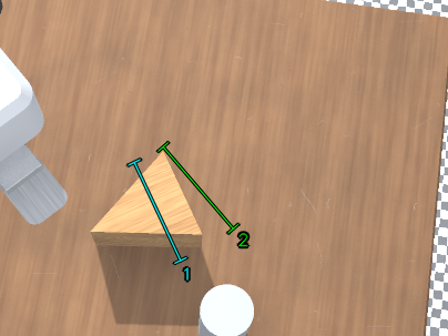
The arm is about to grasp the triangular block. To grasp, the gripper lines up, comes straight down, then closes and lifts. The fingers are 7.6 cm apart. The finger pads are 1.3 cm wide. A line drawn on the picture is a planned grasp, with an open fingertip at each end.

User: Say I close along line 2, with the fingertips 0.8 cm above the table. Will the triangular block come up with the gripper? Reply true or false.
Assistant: false
